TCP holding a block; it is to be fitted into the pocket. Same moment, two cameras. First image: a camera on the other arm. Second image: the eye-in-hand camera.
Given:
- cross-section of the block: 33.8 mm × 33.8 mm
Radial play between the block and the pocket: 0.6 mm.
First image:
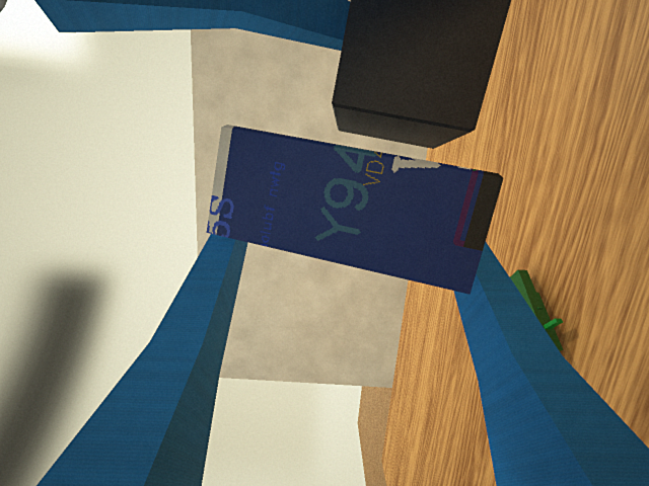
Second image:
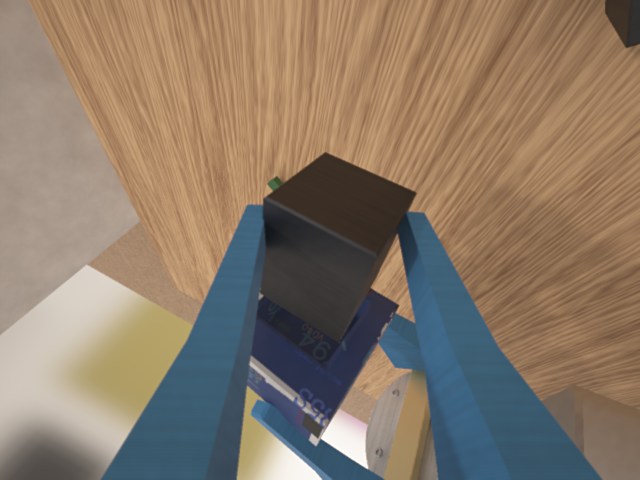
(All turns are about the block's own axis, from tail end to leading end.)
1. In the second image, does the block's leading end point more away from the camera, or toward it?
Away
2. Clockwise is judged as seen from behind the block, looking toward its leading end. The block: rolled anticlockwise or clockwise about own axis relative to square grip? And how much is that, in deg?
Clockwise, 30.5°
